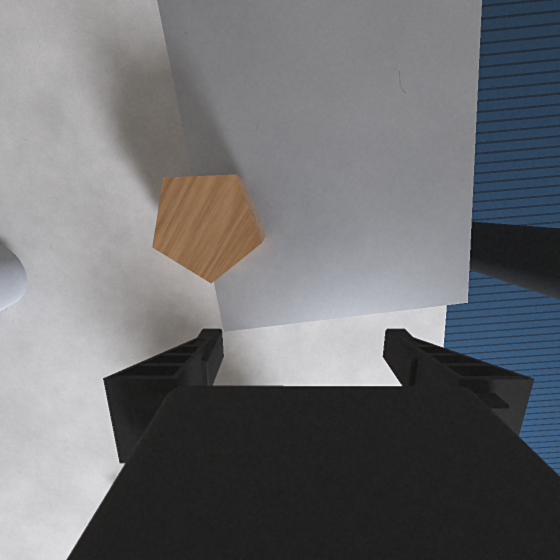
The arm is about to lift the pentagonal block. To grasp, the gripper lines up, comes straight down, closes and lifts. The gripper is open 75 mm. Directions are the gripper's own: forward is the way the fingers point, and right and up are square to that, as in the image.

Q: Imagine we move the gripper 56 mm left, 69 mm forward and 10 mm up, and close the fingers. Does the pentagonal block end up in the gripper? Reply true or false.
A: false

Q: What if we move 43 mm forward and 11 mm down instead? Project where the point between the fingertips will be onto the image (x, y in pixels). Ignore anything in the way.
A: (297, 325)

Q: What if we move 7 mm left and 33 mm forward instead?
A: (287, 315)

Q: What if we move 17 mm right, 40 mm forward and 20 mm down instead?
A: (324, 340)

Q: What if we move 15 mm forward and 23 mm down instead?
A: (300, 368)
